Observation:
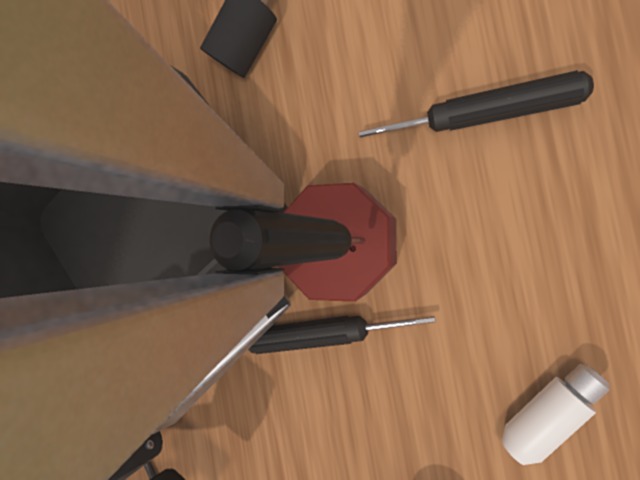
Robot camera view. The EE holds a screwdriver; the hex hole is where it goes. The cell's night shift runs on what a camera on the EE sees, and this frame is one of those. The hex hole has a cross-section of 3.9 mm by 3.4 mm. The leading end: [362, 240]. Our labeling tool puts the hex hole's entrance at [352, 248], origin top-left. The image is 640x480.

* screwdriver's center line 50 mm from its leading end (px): [325, 240]
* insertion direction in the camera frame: [0.31, -0.01, 0.95]
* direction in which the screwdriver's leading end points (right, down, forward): [0.37, 0.00, 0.93]
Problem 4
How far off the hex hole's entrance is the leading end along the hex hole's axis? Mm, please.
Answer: Unclear when looking along the axis: about 0 to 18 mm. A look from the side would settle it.
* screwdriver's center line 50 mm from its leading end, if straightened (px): [332, 242]
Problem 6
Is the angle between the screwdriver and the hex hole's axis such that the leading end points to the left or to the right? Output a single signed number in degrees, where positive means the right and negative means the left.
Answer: 3.3
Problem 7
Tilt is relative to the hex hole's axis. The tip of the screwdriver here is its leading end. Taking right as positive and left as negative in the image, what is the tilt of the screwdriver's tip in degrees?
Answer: 3.3°
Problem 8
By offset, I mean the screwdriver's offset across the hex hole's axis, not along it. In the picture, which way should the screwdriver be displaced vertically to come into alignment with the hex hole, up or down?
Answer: Down
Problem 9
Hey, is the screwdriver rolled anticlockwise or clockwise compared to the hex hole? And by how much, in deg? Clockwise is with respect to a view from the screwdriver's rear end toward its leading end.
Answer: Can't tell exactly from this view: somewhere between 15.0 degrees anticlockwise and 50.0 degrees anticlockwise. I'd look again from closer, or from another side.
